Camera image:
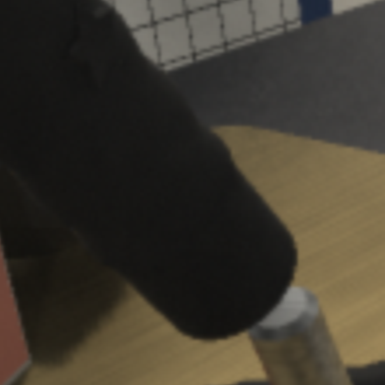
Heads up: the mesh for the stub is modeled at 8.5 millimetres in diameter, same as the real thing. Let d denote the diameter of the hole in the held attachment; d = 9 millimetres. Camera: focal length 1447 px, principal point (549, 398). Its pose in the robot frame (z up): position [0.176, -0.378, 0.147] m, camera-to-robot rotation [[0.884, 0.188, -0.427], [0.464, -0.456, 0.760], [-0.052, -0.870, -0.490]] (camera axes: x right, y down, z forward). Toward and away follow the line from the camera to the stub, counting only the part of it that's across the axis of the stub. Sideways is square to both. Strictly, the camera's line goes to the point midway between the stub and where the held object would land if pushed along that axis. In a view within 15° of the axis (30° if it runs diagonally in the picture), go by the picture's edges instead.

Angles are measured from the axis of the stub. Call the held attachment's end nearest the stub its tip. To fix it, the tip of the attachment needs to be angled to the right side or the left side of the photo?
It needs to be angled to the left side.
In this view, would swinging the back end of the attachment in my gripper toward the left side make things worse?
Yes
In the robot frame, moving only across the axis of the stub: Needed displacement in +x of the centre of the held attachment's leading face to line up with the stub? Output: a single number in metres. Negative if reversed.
+0.0031
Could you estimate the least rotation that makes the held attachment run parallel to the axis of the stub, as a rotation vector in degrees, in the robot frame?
[-15, 2, 2]
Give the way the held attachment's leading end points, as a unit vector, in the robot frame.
[0.00, 0.57, -0.82]
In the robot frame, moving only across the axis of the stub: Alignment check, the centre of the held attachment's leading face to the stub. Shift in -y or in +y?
+y
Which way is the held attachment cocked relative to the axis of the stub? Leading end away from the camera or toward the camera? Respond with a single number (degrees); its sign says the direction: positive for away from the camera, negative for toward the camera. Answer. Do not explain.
+8
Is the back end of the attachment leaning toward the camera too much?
Yes
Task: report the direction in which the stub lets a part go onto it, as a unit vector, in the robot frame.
[-0.05, 0.34, -0.94]
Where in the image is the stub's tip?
(278, 306)
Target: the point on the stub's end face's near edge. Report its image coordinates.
(286, 324)
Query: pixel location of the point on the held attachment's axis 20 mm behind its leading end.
(127, 165)
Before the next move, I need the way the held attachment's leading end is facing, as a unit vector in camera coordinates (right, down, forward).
[0.30, 0.46, 0.84]
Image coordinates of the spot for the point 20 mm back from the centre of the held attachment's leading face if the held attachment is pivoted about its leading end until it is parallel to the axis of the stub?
(163, 127)
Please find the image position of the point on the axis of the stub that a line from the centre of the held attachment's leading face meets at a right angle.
(263, 271)
